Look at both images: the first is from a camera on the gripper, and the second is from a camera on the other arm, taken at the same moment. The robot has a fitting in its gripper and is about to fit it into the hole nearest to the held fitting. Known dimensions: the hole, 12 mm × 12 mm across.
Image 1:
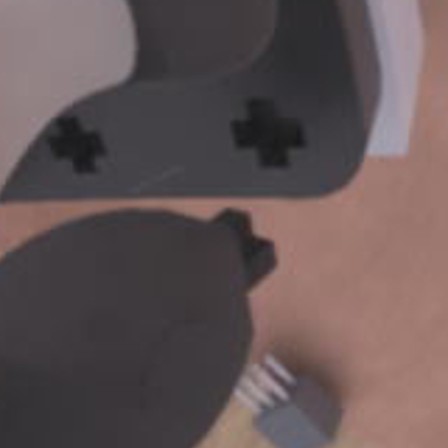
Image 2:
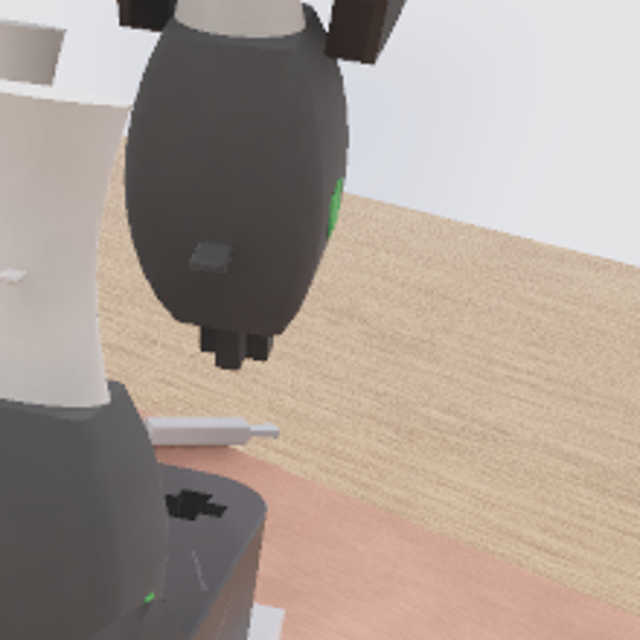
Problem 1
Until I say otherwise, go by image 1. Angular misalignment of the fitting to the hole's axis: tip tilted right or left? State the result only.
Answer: right
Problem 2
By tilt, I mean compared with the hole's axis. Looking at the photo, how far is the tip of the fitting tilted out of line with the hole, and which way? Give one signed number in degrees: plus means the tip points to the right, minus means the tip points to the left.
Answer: 18°
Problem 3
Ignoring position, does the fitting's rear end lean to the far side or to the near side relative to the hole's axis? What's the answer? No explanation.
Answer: far side
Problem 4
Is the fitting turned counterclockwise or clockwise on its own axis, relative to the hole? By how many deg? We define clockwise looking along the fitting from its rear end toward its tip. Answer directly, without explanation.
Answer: 0°
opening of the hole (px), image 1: (267, 133)
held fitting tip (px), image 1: (246, 243)
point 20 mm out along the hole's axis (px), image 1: (230, 197)
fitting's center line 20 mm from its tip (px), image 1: (140, 325)
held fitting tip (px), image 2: (236, 350)
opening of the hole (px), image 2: (188, 504)
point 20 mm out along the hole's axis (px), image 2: (202, 382)
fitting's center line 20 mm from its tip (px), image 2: (237, 227)
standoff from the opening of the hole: 24.9 mm
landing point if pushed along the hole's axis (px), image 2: (217, 503)
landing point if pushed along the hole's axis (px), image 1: (291, 156)
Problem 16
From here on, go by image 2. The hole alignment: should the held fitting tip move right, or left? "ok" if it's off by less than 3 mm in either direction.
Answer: left
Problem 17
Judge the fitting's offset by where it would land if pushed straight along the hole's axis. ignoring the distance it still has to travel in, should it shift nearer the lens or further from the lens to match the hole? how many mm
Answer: nearer the lens, 2.2 mm
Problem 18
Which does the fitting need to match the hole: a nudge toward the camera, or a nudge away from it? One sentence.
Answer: It needs a nudge toward the camera.
